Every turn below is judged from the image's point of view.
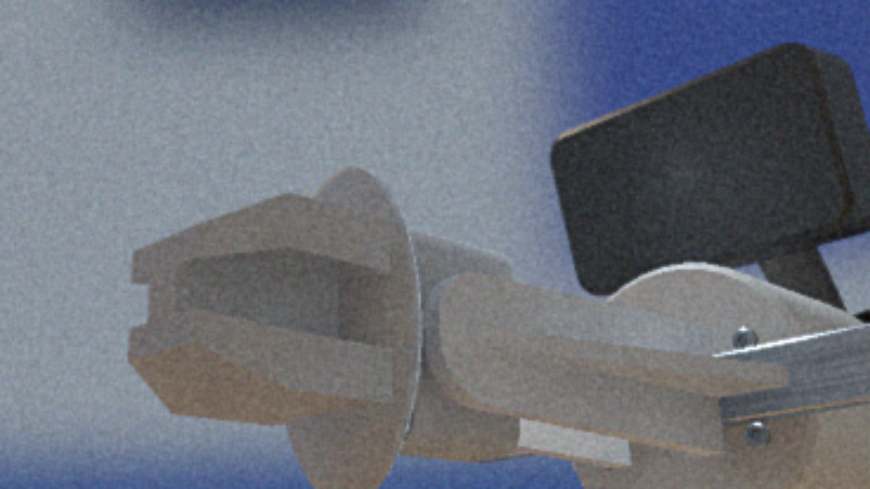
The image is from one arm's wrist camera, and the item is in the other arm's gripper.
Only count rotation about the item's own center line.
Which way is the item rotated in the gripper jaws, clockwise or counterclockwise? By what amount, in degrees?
Clockwise, 2°
